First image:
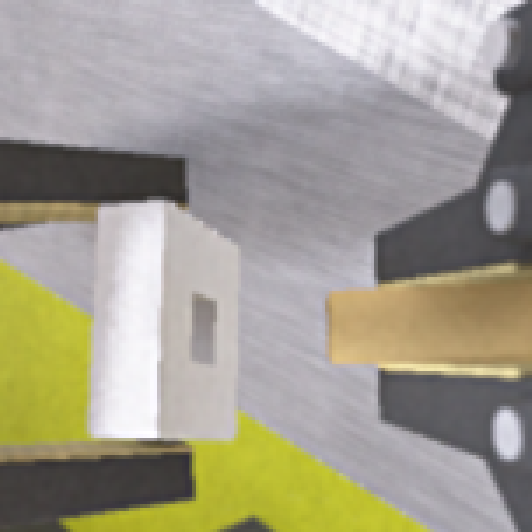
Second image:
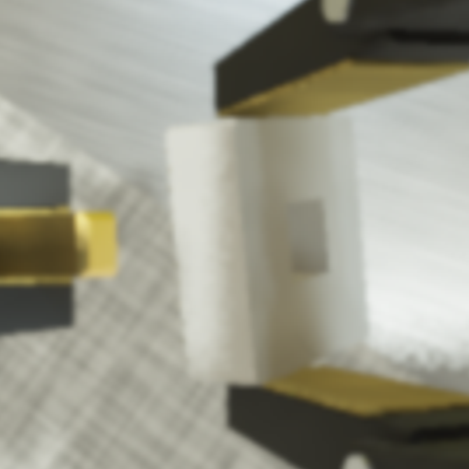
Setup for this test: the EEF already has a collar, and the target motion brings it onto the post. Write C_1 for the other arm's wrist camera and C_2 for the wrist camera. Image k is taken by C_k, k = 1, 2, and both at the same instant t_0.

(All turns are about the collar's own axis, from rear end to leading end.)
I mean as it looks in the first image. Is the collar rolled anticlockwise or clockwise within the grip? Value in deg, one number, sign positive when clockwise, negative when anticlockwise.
6

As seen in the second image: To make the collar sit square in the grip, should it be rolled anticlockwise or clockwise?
Clockwise

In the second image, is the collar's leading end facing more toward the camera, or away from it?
Away

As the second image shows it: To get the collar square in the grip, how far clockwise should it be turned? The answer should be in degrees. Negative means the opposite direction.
6
